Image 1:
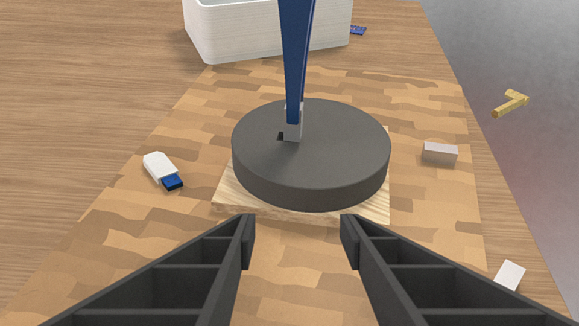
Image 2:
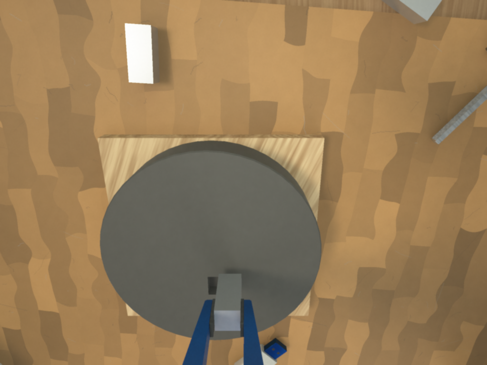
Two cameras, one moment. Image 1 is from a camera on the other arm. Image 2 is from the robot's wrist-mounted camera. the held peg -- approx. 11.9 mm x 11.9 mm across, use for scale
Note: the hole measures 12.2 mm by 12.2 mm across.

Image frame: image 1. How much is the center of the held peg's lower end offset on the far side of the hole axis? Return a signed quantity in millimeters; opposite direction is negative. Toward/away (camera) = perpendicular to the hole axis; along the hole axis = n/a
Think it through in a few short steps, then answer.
Image 1: tip at (292,136), hole at (285,136)
Image 2: tip at (230,282), hole at (218,285)
Let g be the gap along the axis, d the offset away from image 1's camera, and s the offset to the right in image 1
s ≈ 5.2 mm
In image 1 it looks 0.1 mm out along the axis: 0.83 g + 0.56 d - 0.01 s = 0.1
In image 2 it looks 5.8 mm across the axis (right is positive): -0.96 d - 0.27 s = 5.8
Solving: g = 5.2 mm, d = -7.5 mm
=> -7.5

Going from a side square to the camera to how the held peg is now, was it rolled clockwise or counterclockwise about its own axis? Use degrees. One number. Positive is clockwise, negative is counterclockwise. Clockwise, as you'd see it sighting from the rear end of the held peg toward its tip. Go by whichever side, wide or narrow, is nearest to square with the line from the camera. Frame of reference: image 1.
8

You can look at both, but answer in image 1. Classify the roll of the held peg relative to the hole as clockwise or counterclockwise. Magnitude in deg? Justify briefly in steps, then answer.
Across its tip, its midline runs from (284,135) to (301,137)
Matched to the hole, that would run from (284,135) to (301,137)
So it's rolled about 0°
=> 0°

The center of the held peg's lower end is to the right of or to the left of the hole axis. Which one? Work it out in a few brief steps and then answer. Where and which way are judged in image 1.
Tip at (292,136), hole at (285,136)
Gap along the axis ≈ 5.2 mm
Pushed straight in, it lands at (292,142)
Its miss has a component of 7.1 px right
Scale that way ≈ 1.36 px/mm
Offset = 7.1 / 1.36 = 5.2 mm
=> right

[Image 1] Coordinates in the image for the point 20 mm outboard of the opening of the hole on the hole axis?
(286,113)

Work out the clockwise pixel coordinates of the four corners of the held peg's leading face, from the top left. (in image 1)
(286,131), (302,133), (299,142), (283,140)

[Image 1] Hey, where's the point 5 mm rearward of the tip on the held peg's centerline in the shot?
(293,131)

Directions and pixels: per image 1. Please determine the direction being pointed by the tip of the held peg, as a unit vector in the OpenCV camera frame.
[-0.03, 0.79, 0.61]

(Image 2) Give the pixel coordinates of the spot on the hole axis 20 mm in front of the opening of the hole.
(215,312)

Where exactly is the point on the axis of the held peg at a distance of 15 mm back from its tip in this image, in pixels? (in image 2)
(228,303)

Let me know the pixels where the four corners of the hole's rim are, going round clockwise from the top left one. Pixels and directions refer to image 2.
(207,276), (229,276), (230,294), (208,294)

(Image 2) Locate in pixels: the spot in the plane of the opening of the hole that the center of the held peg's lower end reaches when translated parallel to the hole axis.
(230,276)

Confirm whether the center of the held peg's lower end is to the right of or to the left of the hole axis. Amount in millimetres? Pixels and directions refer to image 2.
right, 6.0 mm

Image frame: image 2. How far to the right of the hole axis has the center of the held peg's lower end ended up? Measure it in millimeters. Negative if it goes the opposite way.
6.0
